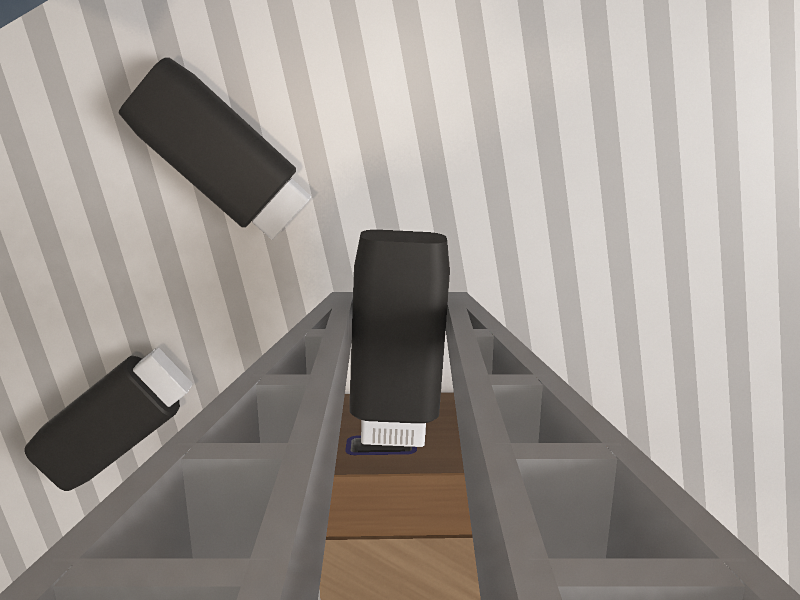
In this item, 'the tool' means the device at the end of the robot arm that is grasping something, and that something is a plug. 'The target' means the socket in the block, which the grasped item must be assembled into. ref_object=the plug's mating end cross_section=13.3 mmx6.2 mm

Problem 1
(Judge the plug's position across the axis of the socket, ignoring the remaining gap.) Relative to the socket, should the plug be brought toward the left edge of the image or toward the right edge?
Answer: It should be brought toward the left edge.
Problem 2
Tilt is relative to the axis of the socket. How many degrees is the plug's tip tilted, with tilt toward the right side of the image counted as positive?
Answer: -3.9°
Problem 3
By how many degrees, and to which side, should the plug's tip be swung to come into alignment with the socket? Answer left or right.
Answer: 3.9 degrees, right
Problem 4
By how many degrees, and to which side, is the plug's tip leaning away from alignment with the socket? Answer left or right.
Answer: 3.9 degrees, left
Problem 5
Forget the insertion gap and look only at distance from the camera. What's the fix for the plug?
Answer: Move it away from the camera.
